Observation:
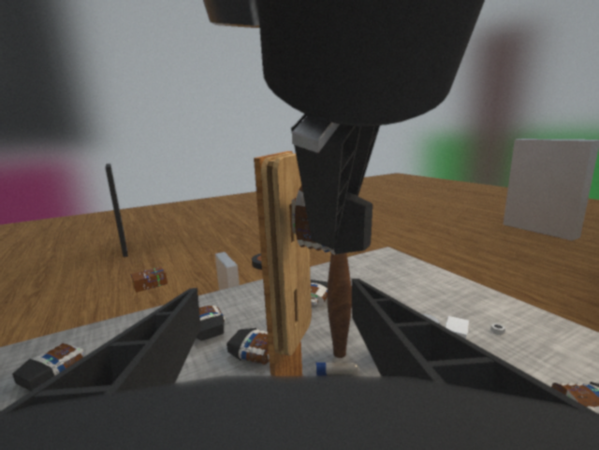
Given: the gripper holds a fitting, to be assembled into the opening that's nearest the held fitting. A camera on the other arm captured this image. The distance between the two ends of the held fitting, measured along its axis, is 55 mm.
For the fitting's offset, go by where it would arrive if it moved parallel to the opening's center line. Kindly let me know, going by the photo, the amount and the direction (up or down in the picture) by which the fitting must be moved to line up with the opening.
Down, 6.4 mm
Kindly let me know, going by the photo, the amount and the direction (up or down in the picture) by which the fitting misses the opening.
Up, 6.4 mm
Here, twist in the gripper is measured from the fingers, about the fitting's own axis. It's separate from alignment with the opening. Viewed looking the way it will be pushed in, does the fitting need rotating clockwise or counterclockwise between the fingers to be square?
counterclockwise
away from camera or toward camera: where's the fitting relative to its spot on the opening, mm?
toward camera, 7.3 mm
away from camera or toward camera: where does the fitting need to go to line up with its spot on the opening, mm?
away from camera, 7.3 mm
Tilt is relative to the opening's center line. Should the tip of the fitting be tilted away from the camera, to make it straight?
No
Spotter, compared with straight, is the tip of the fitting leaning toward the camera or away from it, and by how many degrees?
Away from the camera, 10°
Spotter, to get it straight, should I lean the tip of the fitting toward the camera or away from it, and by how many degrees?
Toward the camera, 10°
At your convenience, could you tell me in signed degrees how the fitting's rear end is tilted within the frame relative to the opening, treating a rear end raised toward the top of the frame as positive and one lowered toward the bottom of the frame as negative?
-5°
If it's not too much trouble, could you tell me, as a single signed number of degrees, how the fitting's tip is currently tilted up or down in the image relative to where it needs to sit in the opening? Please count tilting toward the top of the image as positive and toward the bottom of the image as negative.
+5°
